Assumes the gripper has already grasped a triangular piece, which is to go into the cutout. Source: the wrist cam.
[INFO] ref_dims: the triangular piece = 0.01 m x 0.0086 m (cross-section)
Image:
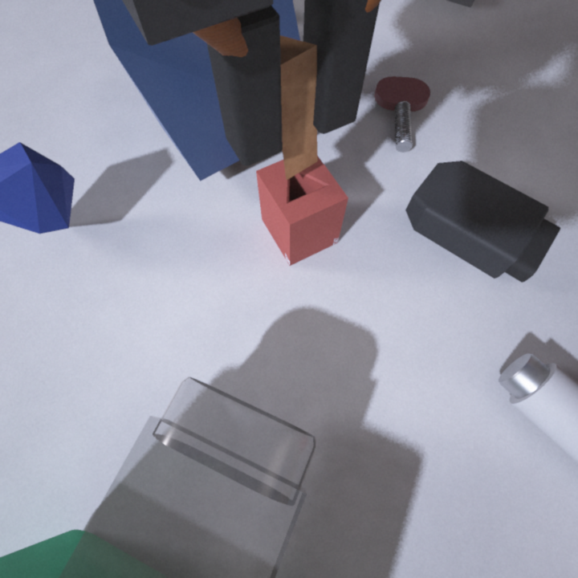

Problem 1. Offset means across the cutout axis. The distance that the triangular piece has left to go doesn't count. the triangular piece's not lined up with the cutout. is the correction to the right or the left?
to the right
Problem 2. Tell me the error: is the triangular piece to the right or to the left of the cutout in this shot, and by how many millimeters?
To the left, 1.7 millimeters
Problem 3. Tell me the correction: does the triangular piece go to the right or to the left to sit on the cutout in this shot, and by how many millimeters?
To the right, 1.7 millimeters
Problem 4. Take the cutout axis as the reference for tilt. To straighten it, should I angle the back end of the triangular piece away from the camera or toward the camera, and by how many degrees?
Away from the camera, 3 degrees
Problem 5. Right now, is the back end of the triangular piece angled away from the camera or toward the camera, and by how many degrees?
Toward the camera, 3 degrees
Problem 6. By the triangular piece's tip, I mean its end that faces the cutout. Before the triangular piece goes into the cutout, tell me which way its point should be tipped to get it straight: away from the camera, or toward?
Toward
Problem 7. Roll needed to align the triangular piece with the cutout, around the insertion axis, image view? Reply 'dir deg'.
cw 5
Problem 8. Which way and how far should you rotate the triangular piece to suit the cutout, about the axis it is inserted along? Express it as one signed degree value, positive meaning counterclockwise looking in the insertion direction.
-5°
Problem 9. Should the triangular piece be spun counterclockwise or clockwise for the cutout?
Clockwise
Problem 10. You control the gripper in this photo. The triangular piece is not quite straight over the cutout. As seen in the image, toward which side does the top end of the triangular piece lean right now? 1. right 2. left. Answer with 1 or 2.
2
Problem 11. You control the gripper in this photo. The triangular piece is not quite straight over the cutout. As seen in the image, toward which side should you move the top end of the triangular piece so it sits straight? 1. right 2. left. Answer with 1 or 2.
1
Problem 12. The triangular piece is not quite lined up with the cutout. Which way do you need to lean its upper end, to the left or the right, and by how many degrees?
To the right, 4°
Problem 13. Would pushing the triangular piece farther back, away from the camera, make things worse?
Yes
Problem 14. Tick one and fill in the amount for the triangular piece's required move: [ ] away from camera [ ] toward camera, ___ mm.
Toward camera, 2.9 mm
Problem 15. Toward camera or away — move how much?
2.9 mm toward the camera.
